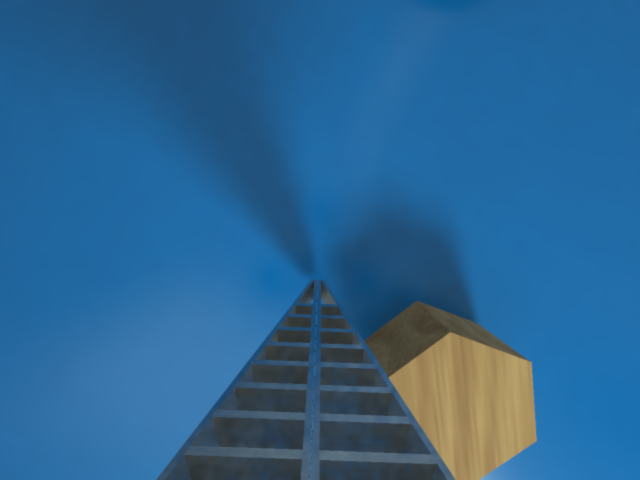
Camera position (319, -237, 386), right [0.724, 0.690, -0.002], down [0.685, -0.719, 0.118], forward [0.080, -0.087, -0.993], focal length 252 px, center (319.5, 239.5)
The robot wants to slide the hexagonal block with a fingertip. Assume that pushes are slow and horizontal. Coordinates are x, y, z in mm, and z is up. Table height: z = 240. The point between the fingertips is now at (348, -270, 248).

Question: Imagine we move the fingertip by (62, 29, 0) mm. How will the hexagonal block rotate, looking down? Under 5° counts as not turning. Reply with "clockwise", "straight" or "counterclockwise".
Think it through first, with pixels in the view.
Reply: The push goes from (317, 288) to (430, 324).
In the view, it goes mostly right.
The center of mass is at (439, 384). Projected to the push's height, it's at (430, 370).
The push's line passes above the center of mass.
Pushing right, above the center of mass, turns it clockwise.
Answer: clockwise

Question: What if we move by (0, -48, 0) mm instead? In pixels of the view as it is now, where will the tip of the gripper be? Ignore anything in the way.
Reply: (260, 345)

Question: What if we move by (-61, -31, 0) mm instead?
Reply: (198, 253)
